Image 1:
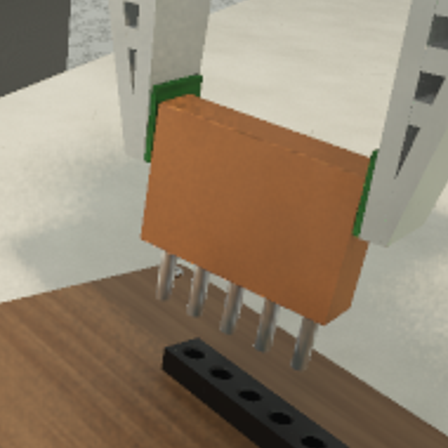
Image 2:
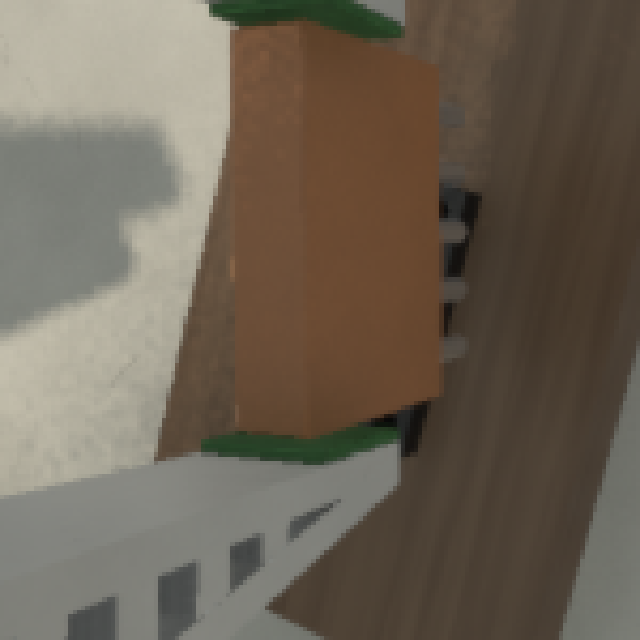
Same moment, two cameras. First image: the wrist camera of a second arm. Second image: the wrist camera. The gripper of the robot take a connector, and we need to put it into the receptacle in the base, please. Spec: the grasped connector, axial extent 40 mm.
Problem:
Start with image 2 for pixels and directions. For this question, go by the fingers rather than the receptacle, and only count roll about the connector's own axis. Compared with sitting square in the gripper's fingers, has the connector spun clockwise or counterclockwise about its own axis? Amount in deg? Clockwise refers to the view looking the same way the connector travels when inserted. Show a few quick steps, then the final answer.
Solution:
Across its leading end, its midline runs from (455, 105) to (457, 356)
Square in the fingers, that would run from (455, 105) to (457, 356)
So it's rolled about 0°
Final answer: 0°
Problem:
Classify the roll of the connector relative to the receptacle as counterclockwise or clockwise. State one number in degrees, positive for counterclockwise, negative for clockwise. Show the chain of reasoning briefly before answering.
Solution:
Across its leading end, its midline runs from (455, 105) to (457, 356)
Matched to the receptacle, that would run from (484, 108) to (429, 351)
So it's rolled about 15° counterclockwise
Final answer: 15
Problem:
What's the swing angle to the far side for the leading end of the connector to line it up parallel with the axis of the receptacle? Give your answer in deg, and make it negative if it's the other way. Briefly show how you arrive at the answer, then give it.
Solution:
If it were straight, the connector would be seen about 27° from end-on
It's seen about 28° from end-on
Its back end leans 28 - 27 = 1° to the far side, so its leading end points to the near side
Final answer: 1
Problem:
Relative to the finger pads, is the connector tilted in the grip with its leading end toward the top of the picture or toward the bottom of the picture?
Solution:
up
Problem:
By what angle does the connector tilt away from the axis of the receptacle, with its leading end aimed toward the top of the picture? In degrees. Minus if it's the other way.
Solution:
3
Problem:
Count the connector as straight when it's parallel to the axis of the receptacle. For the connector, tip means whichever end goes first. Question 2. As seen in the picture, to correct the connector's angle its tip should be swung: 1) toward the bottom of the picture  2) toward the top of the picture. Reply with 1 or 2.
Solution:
1
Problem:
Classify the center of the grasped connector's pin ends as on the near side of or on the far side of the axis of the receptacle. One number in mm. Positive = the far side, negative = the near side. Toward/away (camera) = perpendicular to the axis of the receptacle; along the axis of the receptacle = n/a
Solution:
-10.0
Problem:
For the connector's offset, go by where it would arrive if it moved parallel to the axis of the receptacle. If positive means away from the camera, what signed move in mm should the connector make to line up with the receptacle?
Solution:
+10.0 mm
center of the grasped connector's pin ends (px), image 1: (227, 329)
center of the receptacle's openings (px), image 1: (250, 393)
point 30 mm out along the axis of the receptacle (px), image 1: (280, 242)
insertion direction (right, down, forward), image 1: [-0.06, 0.85, 0.52]
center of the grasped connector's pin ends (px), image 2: (456, 231)
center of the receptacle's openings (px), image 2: (408, 318)
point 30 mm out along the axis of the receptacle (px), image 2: (277, 329)
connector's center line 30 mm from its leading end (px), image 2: (327, 231)
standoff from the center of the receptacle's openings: 4.1 mm
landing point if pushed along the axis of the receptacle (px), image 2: (469, 233)
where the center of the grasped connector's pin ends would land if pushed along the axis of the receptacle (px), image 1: (224, 348)
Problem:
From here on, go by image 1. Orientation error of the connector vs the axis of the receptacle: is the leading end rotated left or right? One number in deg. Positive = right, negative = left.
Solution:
-2
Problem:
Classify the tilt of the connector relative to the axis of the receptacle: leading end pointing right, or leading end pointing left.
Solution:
left
